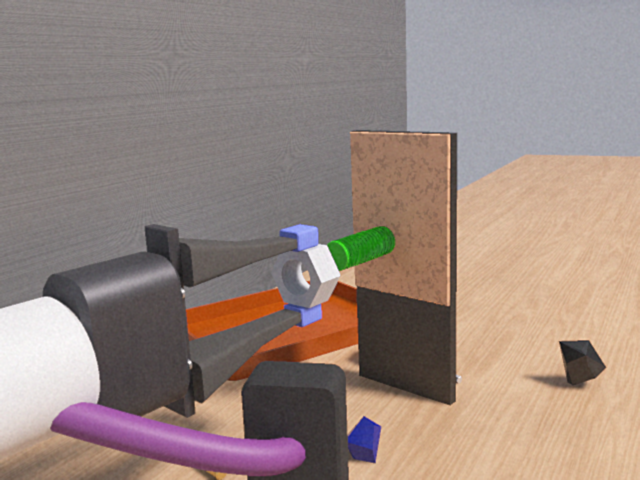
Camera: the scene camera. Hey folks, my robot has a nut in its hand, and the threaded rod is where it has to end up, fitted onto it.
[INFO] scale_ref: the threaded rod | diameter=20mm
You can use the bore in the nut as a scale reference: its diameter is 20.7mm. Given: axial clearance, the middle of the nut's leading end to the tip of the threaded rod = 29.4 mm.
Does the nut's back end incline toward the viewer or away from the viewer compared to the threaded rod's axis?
Toward
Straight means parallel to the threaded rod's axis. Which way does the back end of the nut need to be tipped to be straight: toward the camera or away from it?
The back end needs to be tipped away from the camera.
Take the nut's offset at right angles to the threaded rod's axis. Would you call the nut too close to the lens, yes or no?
Yes
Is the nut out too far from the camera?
No
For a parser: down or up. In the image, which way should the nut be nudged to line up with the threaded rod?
up
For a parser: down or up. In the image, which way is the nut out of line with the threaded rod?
down
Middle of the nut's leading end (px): (314, 270)
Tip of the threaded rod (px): (335, 256)
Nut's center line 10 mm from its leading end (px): (303, 274)
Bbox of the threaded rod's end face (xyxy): [324, 242, 346, 270]
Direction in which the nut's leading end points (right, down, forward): [0.62, -0.19, 0.76]
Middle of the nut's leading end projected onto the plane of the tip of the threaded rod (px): (347, 259)
